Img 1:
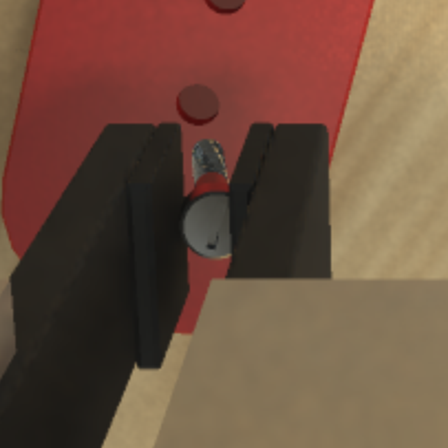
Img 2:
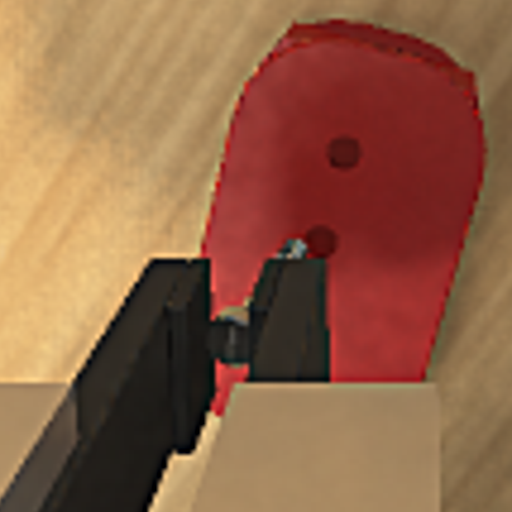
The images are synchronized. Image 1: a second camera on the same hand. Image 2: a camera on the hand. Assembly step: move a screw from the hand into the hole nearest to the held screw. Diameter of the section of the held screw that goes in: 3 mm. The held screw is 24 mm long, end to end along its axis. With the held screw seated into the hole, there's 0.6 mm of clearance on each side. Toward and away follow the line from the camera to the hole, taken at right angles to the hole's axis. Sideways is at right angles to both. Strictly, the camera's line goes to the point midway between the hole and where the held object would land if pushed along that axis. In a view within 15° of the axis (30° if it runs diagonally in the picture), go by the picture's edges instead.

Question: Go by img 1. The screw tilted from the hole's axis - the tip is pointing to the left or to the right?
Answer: left
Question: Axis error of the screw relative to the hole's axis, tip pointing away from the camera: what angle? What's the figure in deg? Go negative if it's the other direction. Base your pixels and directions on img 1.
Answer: 9
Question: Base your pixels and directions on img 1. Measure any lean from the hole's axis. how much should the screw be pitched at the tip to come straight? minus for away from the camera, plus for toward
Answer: +9°
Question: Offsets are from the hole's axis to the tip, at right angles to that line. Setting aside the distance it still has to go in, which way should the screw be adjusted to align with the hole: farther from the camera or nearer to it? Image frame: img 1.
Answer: Nearer
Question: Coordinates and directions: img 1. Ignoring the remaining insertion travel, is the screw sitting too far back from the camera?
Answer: Yes.
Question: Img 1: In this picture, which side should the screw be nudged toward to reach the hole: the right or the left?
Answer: It should be nudged toward the left.
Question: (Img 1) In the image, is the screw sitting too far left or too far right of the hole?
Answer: Right
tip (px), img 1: (207, 153)
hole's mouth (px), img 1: (197, 104)
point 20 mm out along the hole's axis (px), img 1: (163, 175)
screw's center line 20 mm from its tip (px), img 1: (214, 211)
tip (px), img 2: (296, 249)
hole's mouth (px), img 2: (320, 242)
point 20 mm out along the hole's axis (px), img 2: (306, 298)
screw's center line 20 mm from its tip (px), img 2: (244, 325)
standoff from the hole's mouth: 8.8 mm
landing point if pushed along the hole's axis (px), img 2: (303, 227)
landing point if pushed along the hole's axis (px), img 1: (220, 123)
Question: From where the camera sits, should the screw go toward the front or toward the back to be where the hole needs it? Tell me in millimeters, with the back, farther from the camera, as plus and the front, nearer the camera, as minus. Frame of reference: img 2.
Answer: +1.2 mm
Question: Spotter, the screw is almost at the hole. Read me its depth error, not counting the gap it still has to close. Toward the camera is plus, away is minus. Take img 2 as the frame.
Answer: +1.2 mm
